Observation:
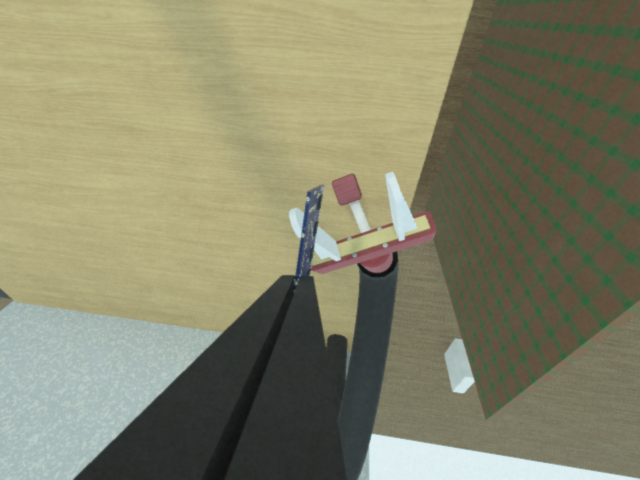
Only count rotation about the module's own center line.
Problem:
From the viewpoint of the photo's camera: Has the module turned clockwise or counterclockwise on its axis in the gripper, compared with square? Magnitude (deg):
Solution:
clockwise, 7°
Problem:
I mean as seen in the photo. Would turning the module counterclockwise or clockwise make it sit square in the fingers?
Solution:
counterclockwise
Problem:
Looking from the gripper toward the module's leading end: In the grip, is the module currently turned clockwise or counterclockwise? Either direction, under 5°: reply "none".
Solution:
clockwise
